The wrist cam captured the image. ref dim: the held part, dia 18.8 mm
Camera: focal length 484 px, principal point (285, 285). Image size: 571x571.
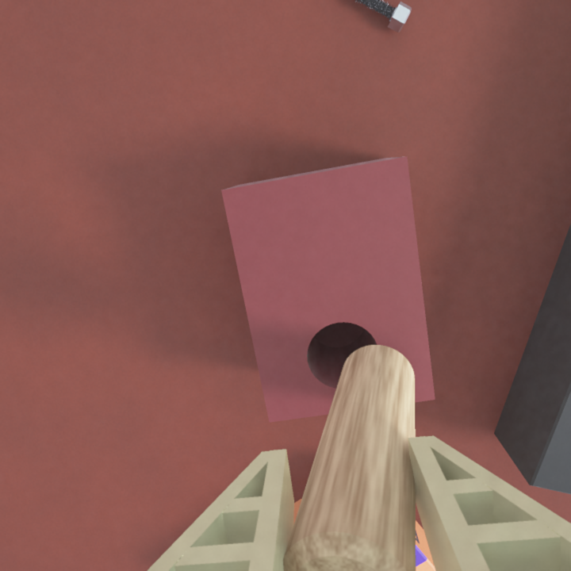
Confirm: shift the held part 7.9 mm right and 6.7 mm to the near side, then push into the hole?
Not yet. That move goes the wrong way. Tilt the held part's tail end 12 degrees right, pivoting on its tip. Move the held part 7.9 mm left and 6.7 mm to the near side. Then guide it straight in.
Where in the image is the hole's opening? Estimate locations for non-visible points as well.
(342, 356)
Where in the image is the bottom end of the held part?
(378, 374)
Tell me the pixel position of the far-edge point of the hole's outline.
(351, 388)
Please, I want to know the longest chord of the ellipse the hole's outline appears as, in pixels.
72 px
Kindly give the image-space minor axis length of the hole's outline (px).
66 px
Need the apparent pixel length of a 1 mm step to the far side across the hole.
3.5
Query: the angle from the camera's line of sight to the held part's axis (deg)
26 degrees
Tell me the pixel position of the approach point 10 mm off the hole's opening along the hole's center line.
(345, 371)
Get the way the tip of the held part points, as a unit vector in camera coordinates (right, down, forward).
[0.25, -0.27, 0.93]
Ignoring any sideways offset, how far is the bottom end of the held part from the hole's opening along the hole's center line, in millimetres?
1.7 mm
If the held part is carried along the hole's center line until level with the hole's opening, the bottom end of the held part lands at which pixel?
(377, 372)
